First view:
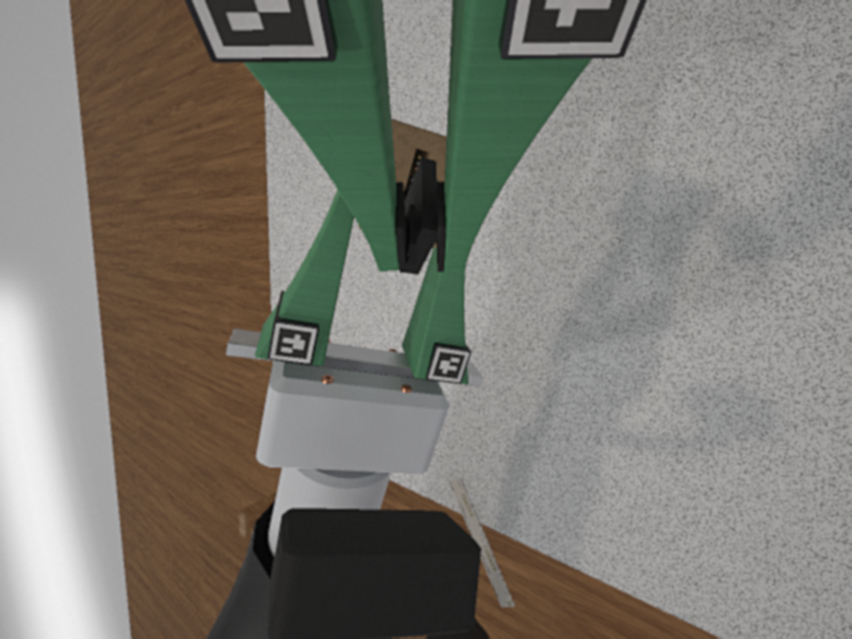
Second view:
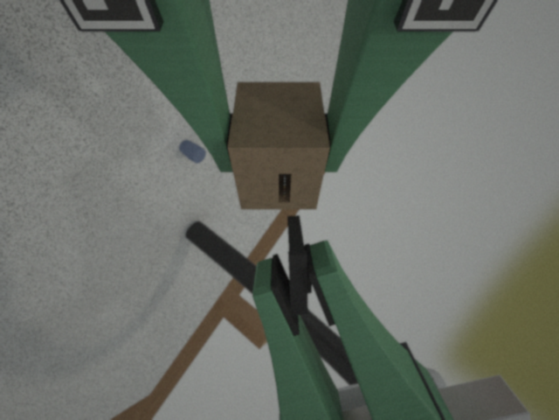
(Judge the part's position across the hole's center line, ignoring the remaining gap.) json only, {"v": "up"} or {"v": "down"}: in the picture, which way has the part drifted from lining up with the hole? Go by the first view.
{"v": "up"}

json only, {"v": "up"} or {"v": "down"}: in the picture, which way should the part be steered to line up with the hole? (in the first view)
{"v": "down"}

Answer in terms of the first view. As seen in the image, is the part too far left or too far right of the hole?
Too far left

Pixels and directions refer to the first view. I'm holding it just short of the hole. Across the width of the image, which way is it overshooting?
To the left.

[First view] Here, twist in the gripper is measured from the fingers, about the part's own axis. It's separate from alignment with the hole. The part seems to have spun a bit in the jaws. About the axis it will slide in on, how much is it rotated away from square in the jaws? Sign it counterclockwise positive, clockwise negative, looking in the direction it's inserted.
-17.6°

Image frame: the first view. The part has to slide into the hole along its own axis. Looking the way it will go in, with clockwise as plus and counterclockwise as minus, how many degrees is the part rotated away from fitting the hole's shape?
-3.5°

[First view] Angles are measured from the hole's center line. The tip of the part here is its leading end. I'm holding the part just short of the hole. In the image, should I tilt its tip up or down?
Down

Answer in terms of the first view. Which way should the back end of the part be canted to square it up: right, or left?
It should be canted right.

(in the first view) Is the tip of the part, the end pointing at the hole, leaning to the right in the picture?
Yes

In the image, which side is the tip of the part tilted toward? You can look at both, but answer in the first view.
Right
